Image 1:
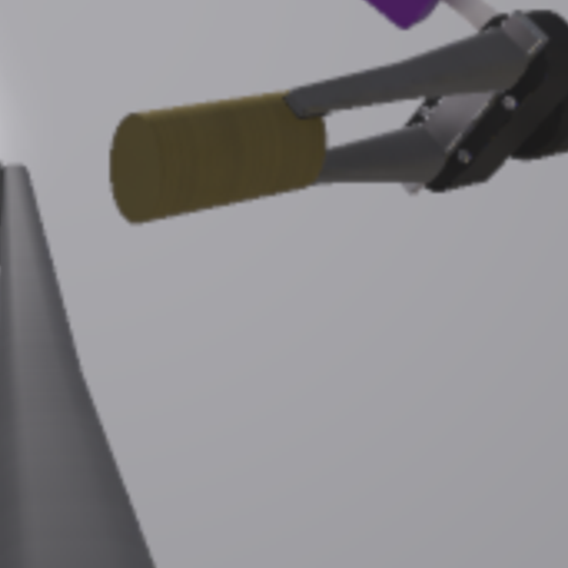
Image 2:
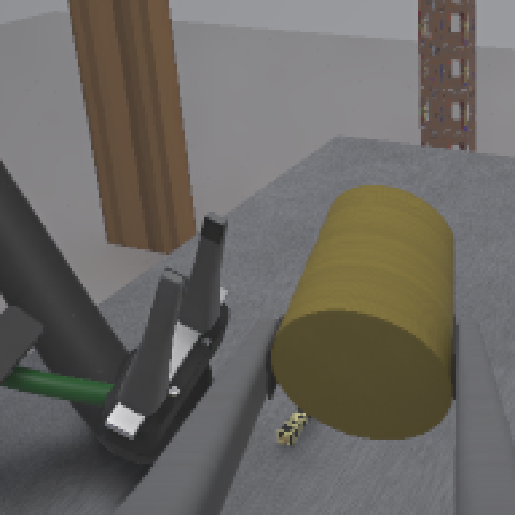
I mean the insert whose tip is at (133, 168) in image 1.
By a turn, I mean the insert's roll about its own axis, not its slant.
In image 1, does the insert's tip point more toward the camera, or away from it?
Toward
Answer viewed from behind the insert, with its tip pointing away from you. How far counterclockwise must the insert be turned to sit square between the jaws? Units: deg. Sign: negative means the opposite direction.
26
